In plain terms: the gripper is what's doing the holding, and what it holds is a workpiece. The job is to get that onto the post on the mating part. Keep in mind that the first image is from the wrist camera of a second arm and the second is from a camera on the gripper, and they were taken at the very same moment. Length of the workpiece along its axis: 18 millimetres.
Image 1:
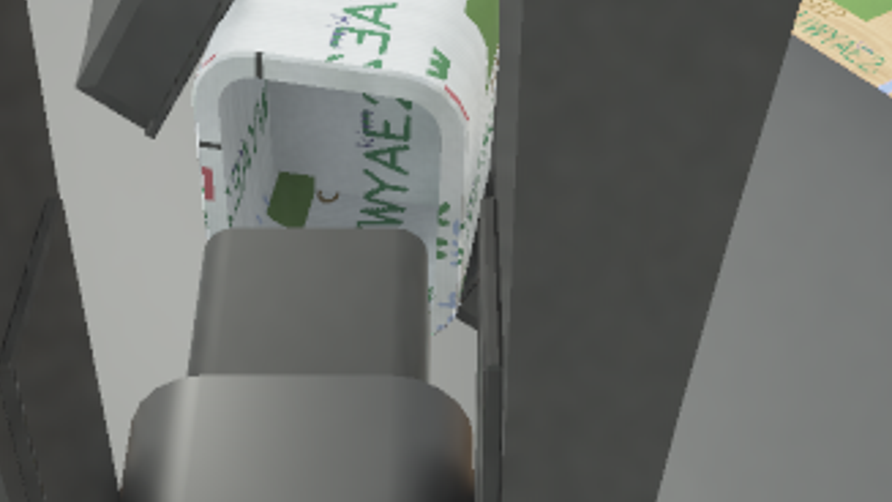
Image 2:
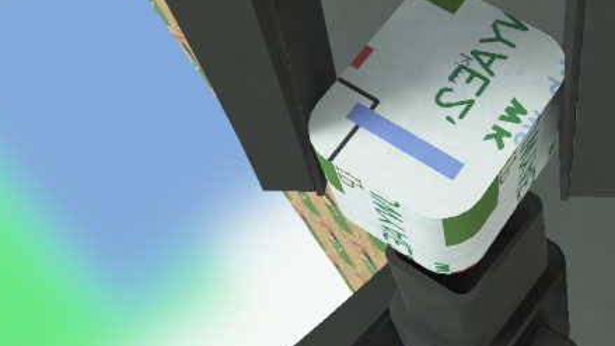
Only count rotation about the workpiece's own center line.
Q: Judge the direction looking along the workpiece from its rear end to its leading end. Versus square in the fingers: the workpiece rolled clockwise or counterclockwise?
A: clockwise
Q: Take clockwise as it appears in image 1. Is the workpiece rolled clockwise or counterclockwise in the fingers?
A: counterclockwise
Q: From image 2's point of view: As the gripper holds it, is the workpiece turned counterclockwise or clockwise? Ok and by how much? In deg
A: clockwise, 31°
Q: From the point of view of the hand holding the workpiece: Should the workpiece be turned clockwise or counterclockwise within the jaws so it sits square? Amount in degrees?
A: counterclockwise, 31°
